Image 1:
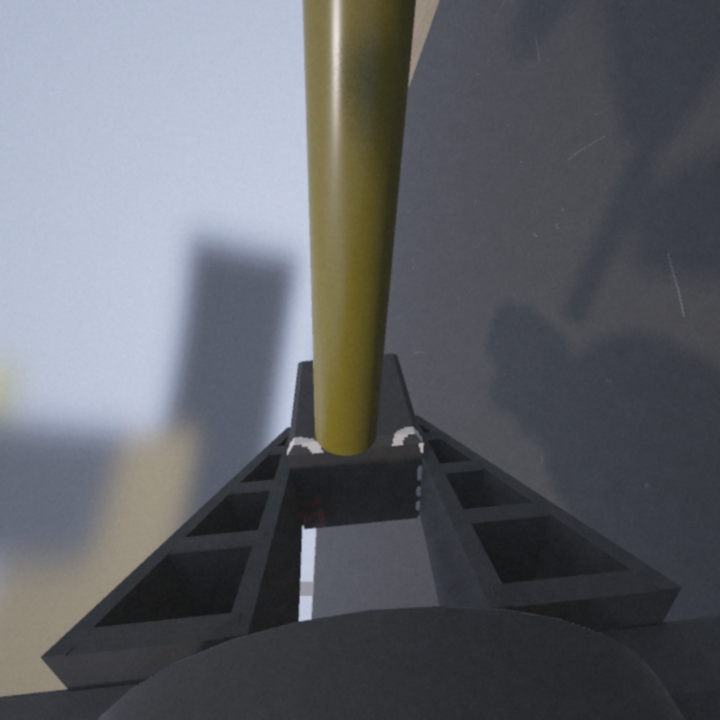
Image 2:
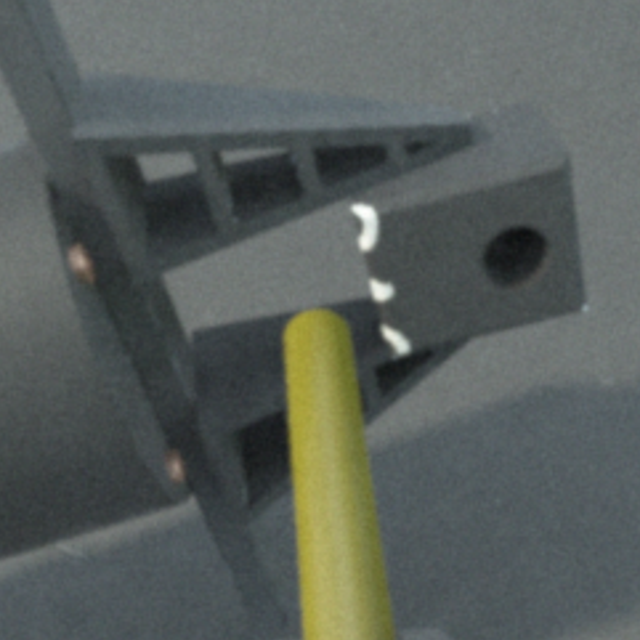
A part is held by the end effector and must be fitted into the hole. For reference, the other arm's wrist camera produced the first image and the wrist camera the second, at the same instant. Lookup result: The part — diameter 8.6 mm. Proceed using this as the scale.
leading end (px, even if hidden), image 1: (345, 435)
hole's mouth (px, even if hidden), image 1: (351, 375)
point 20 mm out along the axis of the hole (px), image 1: (344, 291)
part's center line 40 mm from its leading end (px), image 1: (356, 86)
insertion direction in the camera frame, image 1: [0.05, 0.83, 0.55]
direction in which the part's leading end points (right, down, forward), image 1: [-0.04, 0.84, 0.54]
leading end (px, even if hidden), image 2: (317, 334)
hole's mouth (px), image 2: (516, 258)
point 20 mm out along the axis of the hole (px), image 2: (547, 329)
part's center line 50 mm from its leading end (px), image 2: (349, 637)
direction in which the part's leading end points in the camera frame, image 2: [-0.10, -0.67, 0.73]
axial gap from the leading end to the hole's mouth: 10.2 mm
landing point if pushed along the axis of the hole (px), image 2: (314, 298)
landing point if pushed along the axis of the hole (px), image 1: (350, 482)
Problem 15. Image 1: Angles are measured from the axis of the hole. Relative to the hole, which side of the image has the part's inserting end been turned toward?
Left
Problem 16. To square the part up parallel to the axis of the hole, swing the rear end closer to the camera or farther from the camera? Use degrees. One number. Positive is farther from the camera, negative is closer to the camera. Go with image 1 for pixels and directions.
0
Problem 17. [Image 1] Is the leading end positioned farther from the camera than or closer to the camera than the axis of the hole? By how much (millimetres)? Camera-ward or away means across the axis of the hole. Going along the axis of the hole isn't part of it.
closer, 28.7 mm
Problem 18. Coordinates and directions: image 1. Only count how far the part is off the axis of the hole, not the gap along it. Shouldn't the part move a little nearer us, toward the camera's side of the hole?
No
